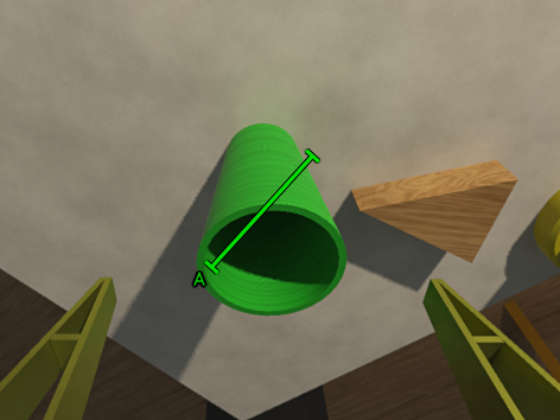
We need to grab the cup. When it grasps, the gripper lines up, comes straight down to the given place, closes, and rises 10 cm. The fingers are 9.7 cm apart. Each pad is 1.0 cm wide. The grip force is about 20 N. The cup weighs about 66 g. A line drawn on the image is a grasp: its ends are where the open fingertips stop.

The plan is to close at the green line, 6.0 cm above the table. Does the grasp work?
Yes
